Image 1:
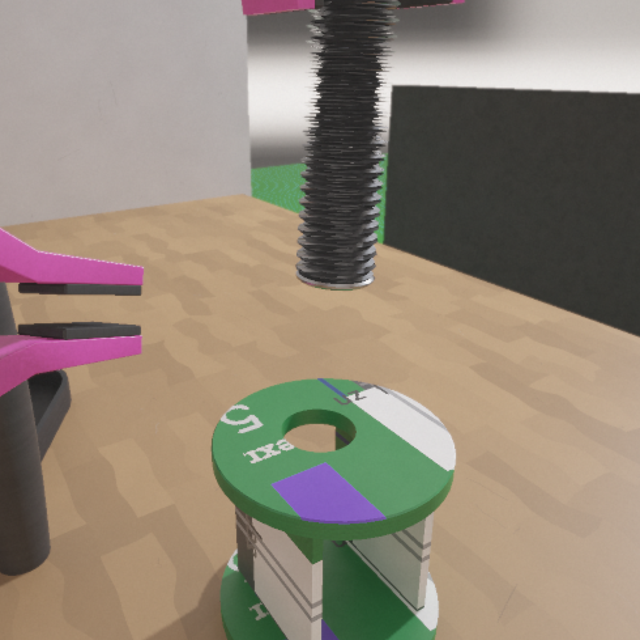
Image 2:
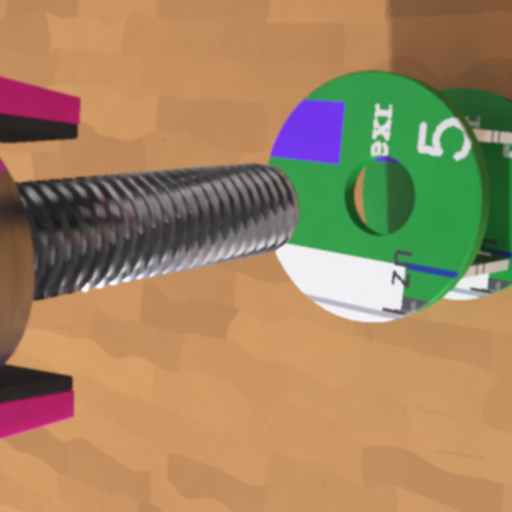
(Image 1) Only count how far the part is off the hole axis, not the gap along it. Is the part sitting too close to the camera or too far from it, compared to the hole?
Too close

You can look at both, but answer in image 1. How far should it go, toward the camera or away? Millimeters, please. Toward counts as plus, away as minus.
-0.8 mm

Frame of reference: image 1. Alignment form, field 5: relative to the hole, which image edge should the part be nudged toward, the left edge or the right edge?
Left edge

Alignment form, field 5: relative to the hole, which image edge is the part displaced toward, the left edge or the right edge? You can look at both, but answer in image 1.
Right edge

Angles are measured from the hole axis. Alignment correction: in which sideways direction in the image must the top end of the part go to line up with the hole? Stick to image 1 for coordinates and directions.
Left

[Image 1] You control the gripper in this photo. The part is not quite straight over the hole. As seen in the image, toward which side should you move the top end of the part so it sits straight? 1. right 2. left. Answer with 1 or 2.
2

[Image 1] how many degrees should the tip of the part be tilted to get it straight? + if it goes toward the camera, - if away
-2°

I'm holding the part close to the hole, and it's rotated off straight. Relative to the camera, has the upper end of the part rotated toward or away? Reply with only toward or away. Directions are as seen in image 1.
away

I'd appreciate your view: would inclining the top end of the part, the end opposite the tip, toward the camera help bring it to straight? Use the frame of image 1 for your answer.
Yes
